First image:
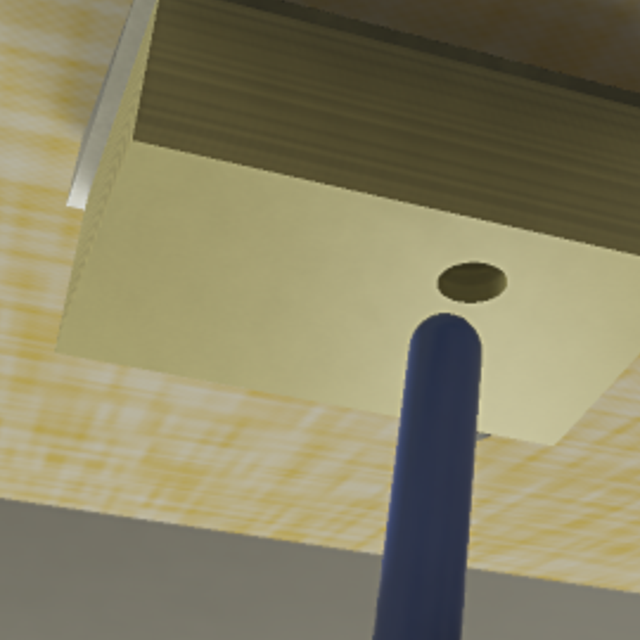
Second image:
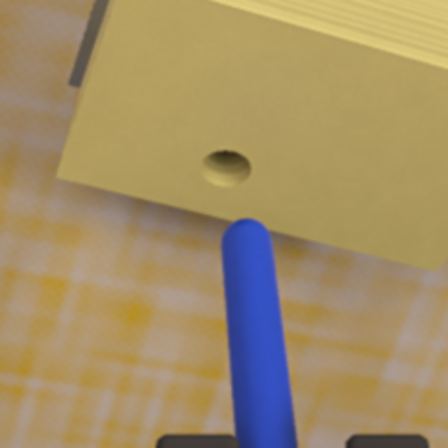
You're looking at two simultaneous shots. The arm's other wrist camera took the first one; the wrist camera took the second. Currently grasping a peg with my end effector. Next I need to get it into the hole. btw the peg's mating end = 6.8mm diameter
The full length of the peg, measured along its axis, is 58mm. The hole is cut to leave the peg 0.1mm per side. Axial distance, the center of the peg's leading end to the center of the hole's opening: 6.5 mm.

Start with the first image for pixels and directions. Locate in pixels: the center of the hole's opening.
[472, 283]
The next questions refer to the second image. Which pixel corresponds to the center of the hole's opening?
[226, 168]
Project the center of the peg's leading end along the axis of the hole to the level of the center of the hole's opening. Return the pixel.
[246, 186]
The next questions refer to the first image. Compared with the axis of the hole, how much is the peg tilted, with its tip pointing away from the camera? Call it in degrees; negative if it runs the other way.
2.3
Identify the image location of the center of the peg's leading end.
[448, 320]
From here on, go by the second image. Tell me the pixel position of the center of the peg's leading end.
[244, 224]
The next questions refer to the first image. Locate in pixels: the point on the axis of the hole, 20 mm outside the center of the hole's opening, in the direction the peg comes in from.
[484, 477]
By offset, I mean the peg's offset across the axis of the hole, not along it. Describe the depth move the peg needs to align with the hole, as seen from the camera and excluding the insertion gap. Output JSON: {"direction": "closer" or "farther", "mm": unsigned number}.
{"direction": "farther", "mm": 3.8}
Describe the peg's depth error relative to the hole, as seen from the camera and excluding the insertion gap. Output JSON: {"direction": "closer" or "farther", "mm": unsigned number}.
{"direction": "closer", "mm": 3.8}
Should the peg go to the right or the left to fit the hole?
It should go to the right.
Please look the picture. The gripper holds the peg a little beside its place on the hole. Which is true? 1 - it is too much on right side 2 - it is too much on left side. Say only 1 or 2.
2
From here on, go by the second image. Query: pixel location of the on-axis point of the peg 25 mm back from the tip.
[262, 406]
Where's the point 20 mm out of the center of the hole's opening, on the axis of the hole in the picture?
[216, 294]
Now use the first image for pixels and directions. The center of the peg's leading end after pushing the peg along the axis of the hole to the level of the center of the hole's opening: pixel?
[445, 261]
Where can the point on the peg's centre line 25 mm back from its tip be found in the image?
[421, 590]
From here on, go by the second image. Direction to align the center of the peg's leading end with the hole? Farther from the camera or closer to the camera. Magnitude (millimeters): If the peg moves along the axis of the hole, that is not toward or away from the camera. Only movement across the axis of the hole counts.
closer, 3.4 mm
